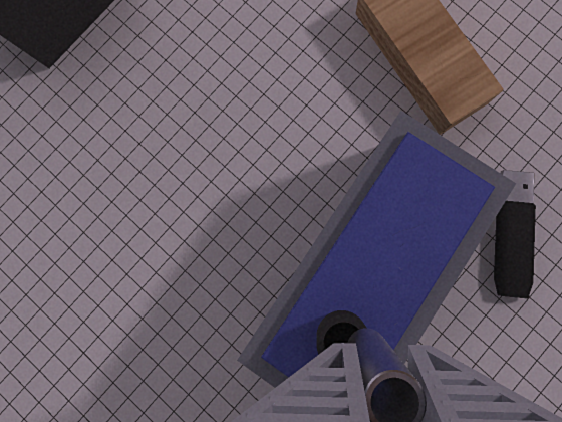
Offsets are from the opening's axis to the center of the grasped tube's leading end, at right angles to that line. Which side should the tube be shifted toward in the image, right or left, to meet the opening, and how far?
Left, 5.3 mm
